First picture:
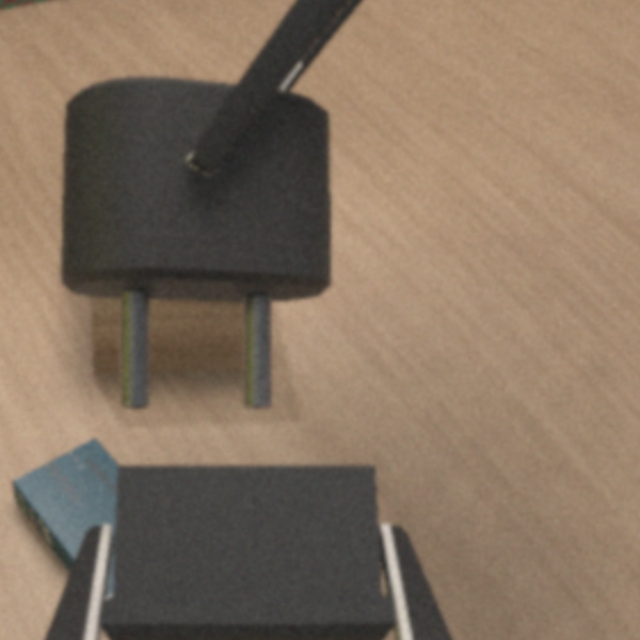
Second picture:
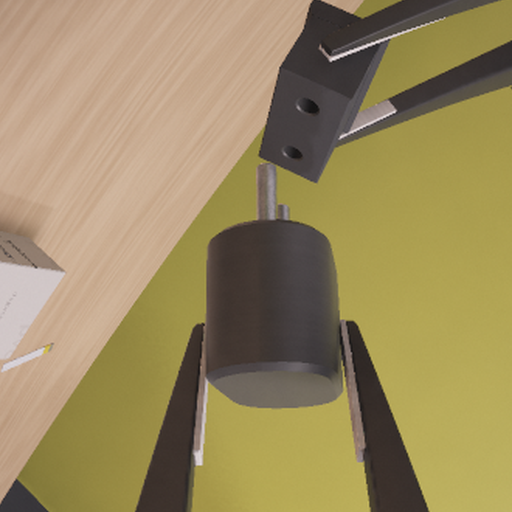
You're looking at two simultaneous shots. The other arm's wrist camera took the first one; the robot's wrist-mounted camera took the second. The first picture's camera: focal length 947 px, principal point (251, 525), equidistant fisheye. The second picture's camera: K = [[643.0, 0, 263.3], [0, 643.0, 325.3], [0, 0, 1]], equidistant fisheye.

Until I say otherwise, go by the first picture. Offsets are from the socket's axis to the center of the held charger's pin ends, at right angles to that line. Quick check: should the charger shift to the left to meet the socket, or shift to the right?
It should shift to the right.
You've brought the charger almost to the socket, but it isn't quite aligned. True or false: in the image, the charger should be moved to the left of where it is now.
False
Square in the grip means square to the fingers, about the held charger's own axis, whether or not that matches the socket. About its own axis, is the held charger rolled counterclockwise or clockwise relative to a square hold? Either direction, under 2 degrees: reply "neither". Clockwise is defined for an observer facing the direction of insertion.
counterclockwise
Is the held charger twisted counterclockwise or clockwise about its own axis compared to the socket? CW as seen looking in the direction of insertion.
counterclockwise
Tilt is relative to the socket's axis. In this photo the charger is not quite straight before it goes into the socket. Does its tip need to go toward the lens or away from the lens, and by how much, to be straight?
Toward the lens, 25.5°
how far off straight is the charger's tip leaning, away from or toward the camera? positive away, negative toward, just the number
+25.5°
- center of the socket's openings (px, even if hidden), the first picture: (246, 485)
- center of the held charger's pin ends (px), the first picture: (197, 408)
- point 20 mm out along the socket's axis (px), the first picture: (245, 363)
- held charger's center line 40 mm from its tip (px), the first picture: (198, 148)
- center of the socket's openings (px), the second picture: (299, 131)
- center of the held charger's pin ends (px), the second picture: (273, 187)
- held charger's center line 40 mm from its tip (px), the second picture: (278, 359)
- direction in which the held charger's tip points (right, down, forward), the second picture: [-0.02, -0.95, 0.30]
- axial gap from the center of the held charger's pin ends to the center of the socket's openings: 12.2 mm
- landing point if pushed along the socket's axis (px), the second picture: (294, 148)
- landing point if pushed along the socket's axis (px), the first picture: (196, 485)
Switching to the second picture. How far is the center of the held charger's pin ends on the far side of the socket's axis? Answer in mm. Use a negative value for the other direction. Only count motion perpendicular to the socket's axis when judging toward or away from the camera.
7.1
